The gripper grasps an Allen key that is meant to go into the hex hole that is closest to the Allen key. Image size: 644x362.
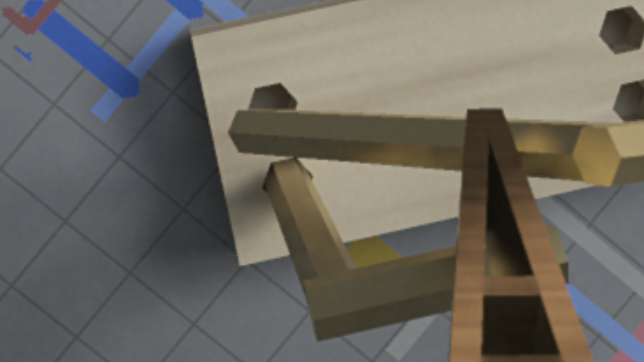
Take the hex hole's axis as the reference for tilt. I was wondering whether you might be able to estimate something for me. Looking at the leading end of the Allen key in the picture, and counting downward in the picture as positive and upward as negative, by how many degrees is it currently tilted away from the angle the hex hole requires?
+7°
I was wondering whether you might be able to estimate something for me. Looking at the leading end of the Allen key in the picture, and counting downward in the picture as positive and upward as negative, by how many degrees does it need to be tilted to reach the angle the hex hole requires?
-7°
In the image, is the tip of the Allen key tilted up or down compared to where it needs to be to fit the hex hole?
down
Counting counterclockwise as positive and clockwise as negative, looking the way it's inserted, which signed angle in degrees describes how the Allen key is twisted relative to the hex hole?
-12°
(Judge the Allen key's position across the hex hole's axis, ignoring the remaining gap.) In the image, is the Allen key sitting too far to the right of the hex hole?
No
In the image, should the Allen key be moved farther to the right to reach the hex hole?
Yes
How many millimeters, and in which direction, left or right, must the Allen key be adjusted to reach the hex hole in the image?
4.2 mm, right
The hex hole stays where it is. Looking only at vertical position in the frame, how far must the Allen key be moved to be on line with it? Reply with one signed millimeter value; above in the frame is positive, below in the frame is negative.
+1.2 mm
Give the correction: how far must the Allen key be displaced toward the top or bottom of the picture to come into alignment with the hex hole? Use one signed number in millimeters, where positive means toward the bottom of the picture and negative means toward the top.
-1.2 mm
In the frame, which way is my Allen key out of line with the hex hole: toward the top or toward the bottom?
bottom
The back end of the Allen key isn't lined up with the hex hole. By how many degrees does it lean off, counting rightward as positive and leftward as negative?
+29°
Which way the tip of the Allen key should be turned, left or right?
It should be turned to the right.
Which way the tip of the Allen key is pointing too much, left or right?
It points too much to the left.
